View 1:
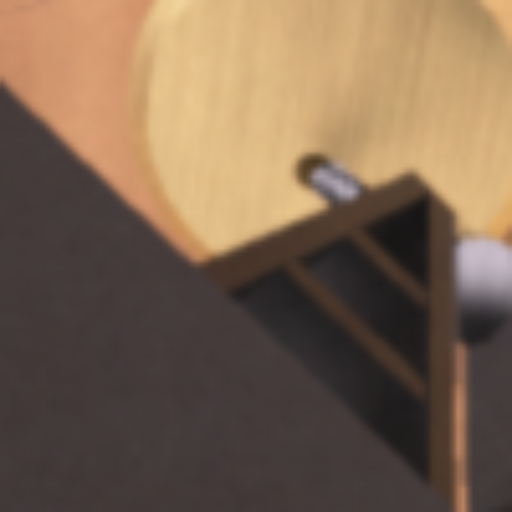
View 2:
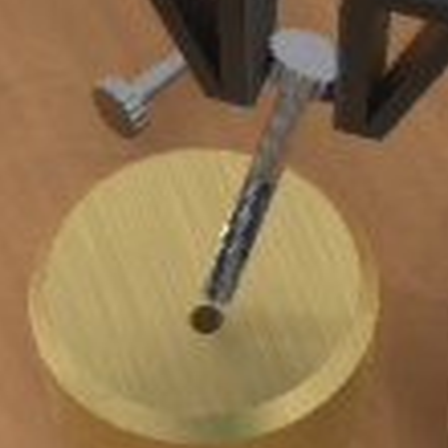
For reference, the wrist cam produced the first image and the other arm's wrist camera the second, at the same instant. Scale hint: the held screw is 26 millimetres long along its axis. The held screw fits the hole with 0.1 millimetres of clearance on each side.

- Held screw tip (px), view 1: (328,180)
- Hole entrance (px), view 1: (314,171)
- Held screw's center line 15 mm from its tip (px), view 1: (405,239)
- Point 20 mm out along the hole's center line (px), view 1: (293,294)
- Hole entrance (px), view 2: (206,319)
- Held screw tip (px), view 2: (216,296)
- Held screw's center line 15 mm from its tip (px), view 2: (267,167)
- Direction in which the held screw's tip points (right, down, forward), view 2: [-0.31, 0.66, 0.68]
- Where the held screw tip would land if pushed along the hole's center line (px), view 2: (216,310)
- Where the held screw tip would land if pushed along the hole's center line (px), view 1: (330,167)
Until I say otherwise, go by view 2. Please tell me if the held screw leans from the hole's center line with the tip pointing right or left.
Left
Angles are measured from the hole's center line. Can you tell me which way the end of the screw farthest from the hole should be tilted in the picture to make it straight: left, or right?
Left
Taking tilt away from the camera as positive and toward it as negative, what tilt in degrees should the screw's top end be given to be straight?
-17°
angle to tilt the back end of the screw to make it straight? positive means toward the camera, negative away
+17°
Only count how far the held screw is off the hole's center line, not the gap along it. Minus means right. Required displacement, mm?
1.0 mm
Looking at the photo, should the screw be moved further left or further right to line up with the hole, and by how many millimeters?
Further left, 1.0 mm
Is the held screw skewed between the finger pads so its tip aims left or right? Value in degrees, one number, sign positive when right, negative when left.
-12
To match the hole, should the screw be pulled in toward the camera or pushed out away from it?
Pulled in
